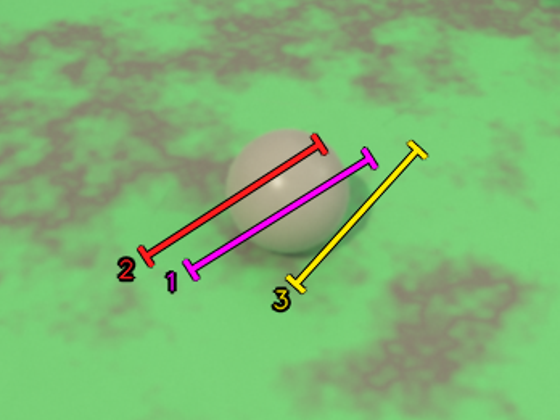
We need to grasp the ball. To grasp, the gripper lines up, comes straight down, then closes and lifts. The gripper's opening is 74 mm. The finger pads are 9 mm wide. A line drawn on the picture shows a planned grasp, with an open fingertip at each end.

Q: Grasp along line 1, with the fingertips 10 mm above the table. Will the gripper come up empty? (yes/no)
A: no
